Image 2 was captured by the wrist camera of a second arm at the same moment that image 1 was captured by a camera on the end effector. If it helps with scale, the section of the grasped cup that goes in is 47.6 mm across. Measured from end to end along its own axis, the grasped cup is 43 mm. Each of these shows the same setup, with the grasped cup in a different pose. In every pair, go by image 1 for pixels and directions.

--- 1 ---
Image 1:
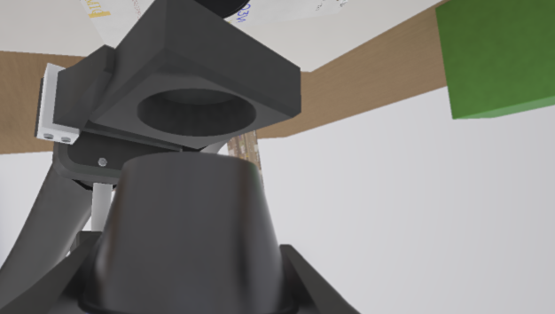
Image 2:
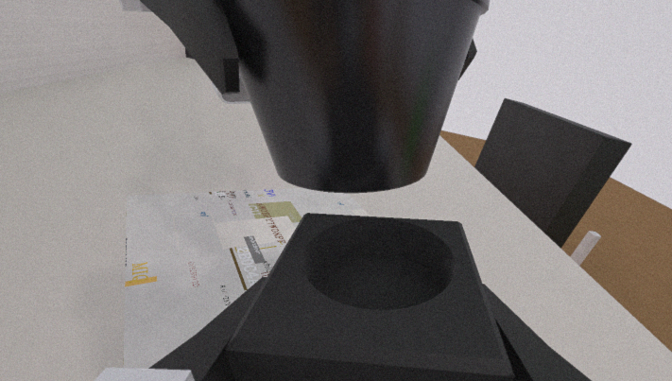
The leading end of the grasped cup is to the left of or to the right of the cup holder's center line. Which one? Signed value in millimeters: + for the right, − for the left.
-1.3
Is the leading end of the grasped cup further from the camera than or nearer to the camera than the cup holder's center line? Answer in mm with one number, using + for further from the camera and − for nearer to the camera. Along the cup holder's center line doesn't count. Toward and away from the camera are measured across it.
-14.6
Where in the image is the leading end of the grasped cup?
(190, 172)
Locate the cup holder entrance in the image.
(195, 117)
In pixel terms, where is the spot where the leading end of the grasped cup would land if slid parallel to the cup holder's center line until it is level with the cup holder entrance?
(193, 102)

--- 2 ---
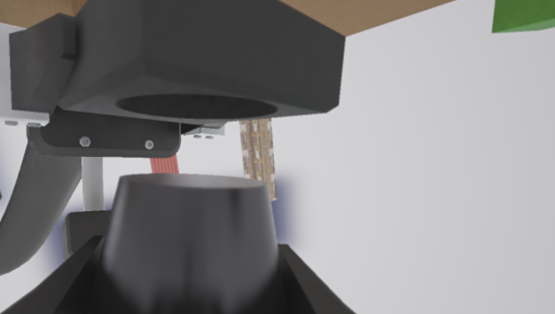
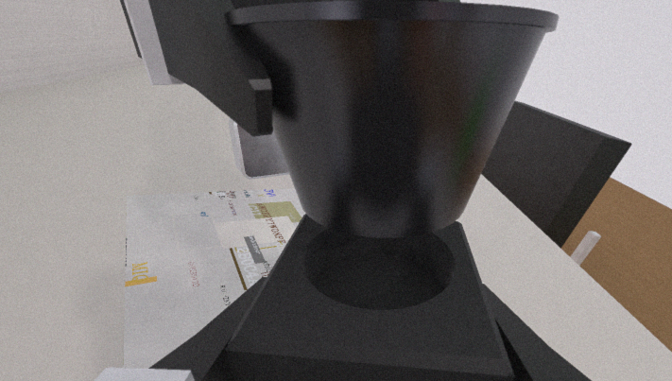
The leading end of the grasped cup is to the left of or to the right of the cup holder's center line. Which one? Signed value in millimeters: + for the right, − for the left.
0.0
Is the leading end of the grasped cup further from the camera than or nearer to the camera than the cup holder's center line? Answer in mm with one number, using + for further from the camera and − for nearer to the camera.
0.8
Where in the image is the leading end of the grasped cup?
(193, 178)
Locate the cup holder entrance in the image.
(195, 110)
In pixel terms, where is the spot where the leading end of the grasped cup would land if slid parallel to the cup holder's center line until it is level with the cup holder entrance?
(195, 110)

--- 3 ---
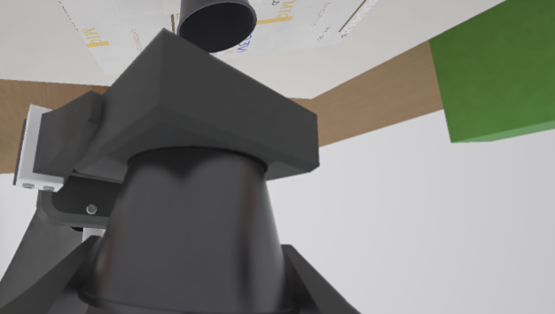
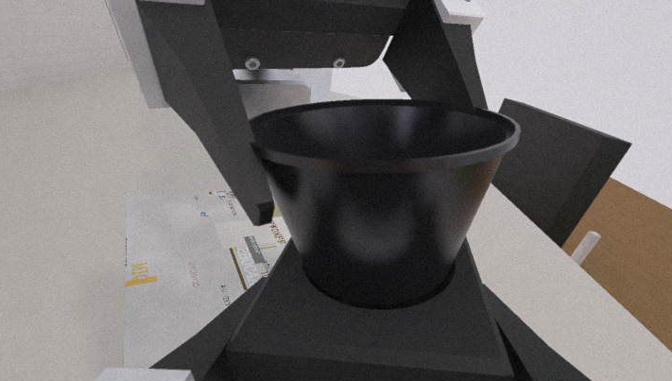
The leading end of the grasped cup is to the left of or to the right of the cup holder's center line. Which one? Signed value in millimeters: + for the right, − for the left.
-0.2
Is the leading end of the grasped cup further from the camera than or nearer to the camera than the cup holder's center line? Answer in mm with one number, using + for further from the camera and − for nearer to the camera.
-0.3
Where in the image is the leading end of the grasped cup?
(196, 172)
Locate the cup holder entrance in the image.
(196, 170)
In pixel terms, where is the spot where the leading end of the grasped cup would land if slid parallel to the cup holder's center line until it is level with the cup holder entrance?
(196, 169)

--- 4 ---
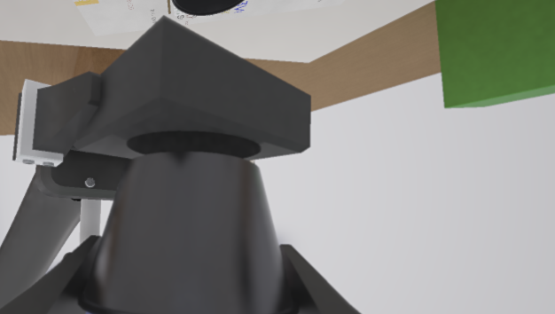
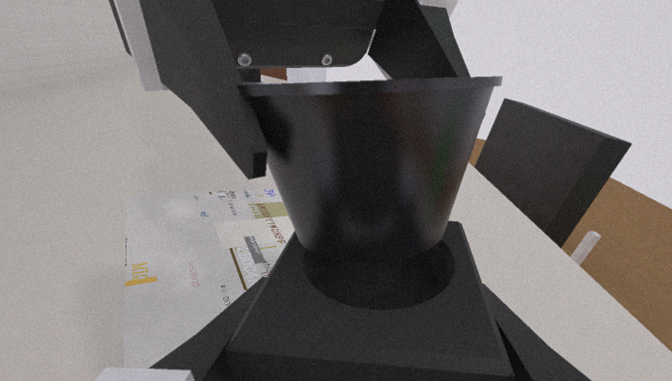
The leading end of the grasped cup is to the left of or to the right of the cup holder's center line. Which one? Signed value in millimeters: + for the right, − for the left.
-0.2
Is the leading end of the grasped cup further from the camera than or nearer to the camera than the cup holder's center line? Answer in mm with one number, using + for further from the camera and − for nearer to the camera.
-4.8
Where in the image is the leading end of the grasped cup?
(192, 172)
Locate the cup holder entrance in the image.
(193, 149)
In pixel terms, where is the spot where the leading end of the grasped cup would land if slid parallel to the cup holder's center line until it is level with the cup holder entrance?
(193, 146)

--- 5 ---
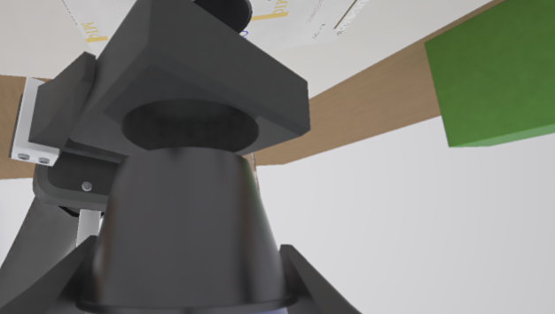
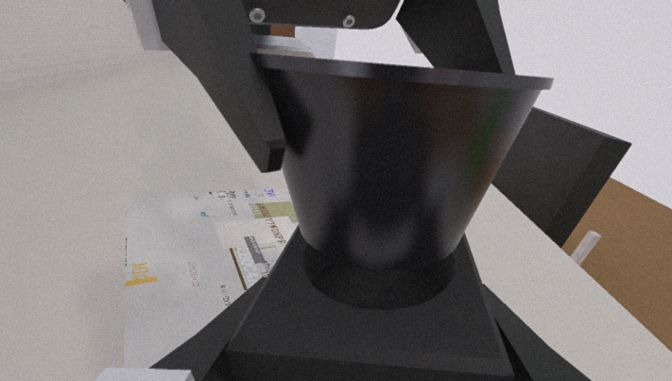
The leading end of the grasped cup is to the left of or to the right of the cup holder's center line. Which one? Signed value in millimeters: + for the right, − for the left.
-1.4
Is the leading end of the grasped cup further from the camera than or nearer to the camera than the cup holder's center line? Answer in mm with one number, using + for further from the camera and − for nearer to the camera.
2.0
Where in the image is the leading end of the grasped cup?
(183, 171)
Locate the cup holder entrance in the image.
(189, 135)
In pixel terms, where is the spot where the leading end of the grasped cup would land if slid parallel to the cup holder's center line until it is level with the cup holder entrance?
(185, 137)
